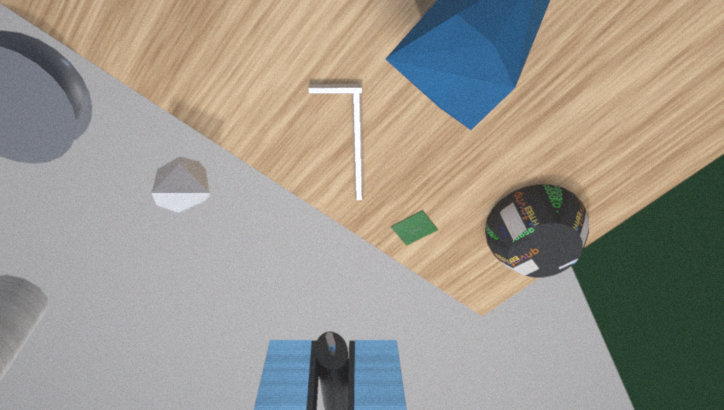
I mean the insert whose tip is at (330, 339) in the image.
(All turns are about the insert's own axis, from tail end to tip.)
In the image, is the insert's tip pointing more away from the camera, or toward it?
Toward

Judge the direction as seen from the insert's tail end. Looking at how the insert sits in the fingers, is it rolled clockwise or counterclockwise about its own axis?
Clockwise
